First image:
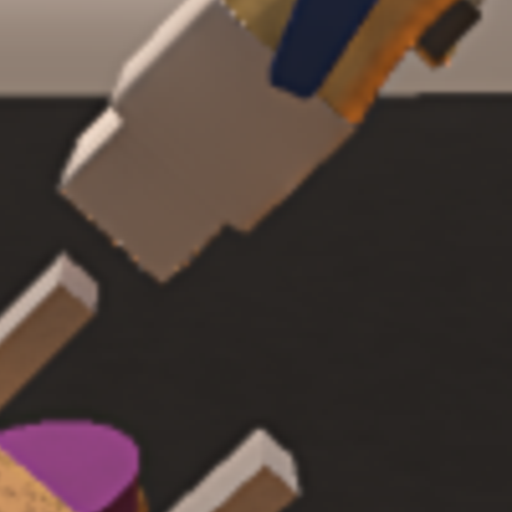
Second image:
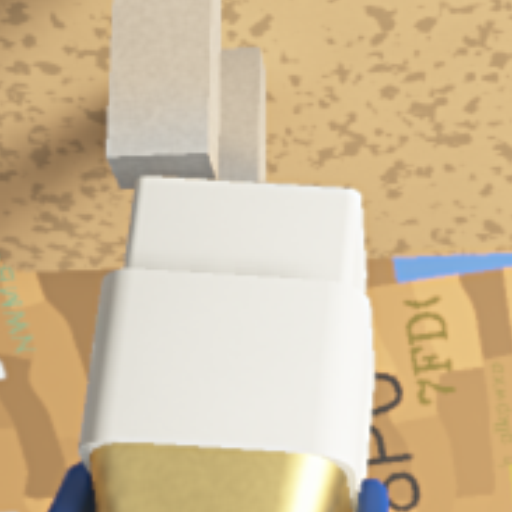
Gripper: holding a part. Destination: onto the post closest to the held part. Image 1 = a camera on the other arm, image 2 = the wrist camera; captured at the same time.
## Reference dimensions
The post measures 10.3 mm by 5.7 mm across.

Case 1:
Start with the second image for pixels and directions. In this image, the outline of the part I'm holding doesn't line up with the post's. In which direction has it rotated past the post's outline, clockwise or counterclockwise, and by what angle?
Clockwise, 2°.
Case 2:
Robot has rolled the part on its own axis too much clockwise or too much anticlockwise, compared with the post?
clockwise
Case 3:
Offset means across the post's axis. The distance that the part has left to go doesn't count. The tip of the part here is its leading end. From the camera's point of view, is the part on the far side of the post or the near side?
The near side
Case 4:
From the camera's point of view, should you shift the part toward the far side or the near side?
The far side
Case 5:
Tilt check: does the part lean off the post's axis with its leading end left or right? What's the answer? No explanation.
Right
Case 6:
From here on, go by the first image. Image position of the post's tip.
(78, 283)
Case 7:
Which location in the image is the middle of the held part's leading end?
(119, 210)
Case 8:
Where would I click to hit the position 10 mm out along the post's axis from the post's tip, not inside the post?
(137, 223)
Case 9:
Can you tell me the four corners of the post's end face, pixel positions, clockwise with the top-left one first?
(63, 254), (97, 284), (95, 313), (59, 281)
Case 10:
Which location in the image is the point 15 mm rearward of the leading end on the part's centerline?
(205, 124)
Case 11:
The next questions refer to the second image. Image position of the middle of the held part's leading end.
(256, 228)
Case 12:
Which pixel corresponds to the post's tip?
(163, 171)
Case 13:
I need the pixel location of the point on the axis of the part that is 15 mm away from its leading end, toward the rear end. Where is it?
(241, 363)
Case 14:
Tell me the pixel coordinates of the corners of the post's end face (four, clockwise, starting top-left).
(106, 157), (208, 152), (218, 185), (119, 189)
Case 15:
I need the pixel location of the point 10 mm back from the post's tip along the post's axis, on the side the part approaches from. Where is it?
(160, 257)
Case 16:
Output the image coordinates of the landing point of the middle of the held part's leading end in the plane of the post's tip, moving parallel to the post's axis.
(257, 163)
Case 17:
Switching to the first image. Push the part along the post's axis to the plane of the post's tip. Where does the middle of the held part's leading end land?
(77, 253)
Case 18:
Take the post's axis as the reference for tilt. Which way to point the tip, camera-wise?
Toward the camera.
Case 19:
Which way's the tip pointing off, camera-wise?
Away from the camera.
